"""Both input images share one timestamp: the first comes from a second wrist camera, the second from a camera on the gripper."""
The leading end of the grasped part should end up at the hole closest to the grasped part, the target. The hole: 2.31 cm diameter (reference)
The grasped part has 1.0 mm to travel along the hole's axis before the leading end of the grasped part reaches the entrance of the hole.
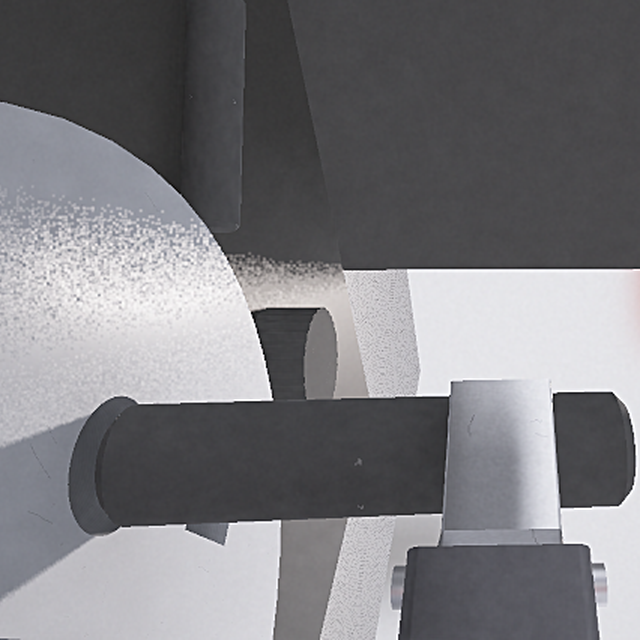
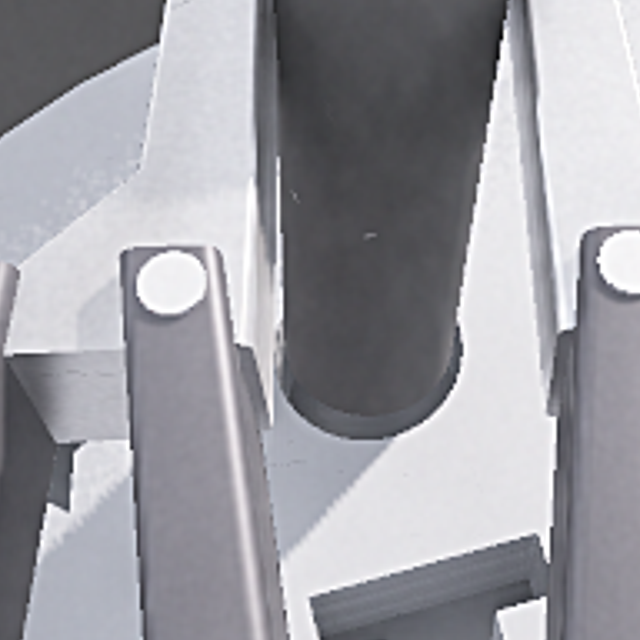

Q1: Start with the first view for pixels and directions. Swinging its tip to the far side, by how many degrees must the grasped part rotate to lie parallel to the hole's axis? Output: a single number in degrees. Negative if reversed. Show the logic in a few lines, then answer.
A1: If it were straight, the grasped part would be seen about 59° from end-on
It's seen about 65° from end-on
Its tail end leans 65 - 59 = 6° to the far side, so its tip points to the near side
Answer: +6
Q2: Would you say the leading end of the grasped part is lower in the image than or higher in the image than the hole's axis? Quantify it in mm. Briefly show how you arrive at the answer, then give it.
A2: Tip at [120, 464], hole at [114, 464]
Gap along the axis ≈ 1.0 mm
Pushed straight in, it lands at [114, 464]
Its miss has a component of 0.3 px toward the bottom of the picture
Scale that way ≈ 6.14 px/mm
Offset = 0.3 / 6.14 = 0.0 mm
Answer: 0.0 mm
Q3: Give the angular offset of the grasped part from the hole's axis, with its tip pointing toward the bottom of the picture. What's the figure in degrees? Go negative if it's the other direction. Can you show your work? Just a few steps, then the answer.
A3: Tip at [120, 464]
50 mm back along its center line: [414, 454]
If it were straight, that would be at [410, 466]
The difference has a component of 11.9 px toward the top of the picture
At about 5.98 px/mm, that's 11.9 / 5.98 = 2.0 mm
Its tail end leans asin(2.0 / 50) = 2° that way, so its tip points toward the bottom of the picture
Answer: +2
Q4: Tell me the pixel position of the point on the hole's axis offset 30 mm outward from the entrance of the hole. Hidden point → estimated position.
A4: [287, 465]
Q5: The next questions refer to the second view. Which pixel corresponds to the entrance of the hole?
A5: [368, 348]
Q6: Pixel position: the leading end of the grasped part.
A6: [368, 345]
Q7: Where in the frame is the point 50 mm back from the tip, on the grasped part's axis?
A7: [384, 98]
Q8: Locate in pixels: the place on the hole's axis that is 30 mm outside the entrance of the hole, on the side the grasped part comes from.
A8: [357, 237]
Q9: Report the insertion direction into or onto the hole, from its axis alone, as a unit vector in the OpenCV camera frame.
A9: [-0.01, 0.55, 0.84]
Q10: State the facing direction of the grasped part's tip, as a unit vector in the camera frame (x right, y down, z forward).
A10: [-0.08, 0.62, 0.78]
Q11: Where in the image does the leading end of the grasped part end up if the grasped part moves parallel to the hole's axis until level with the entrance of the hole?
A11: [368, 348]
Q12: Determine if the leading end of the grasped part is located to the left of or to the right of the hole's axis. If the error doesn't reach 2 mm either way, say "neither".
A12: neither
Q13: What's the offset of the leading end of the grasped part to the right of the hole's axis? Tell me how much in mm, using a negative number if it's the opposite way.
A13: +0.1
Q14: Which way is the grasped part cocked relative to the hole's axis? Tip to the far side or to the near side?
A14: near side
